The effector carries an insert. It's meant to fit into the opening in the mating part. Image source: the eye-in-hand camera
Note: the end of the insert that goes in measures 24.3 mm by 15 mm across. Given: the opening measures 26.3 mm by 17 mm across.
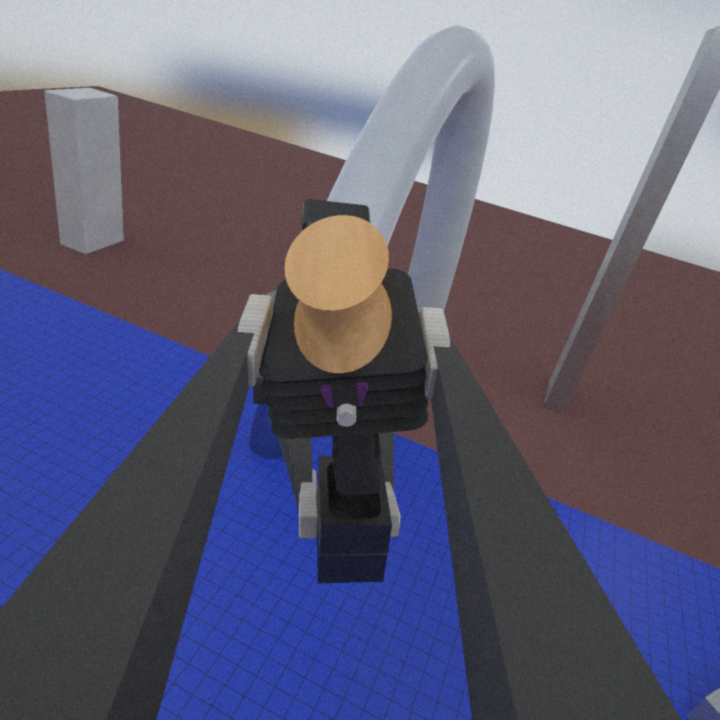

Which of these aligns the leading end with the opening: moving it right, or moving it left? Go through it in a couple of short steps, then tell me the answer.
Leading end at (359, 468), opening at (353, 488)
Gap along the axis ≈ 3.9 mm
Pushed straight in, it lands at (358, 477)
Its miss has a component of 4.2 px right
Scale that way ≈ 2.95 px/mm
Offset = 4.2 / 2.95 = 1.4 mm
Answer: left

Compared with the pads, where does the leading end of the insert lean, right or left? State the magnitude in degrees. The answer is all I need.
right, 9°

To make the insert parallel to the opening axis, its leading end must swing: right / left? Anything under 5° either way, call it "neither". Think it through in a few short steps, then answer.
Leading end at (359, 468)
50 mm back along its center line: (346, 346)
If it were straight, that would be at (372, 343)
The difference has a component of 25.6 px left
At about 3.45 px/mm, that's 25.6 / 3.45 = 7.4 mm
Its rear end leans asin(7.4 / 50) = 9° that way, so its leading end points right
Answer: left

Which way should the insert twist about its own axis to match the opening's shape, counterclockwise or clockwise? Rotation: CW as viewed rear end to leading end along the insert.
counterclockwise

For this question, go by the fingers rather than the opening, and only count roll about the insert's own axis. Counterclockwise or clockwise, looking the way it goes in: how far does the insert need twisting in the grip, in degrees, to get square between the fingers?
clockwise, 2 degrees

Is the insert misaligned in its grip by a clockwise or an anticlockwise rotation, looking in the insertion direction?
Anticlockwise

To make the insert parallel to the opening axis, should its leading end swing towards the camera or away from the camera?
towards

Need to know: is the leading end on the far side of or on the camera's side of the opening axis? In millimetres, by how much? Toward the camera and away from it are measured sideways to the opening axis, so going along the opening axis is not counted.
far side, 5.3 mm
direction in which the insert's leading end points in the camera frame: [0.07, 0.82, 0.57]
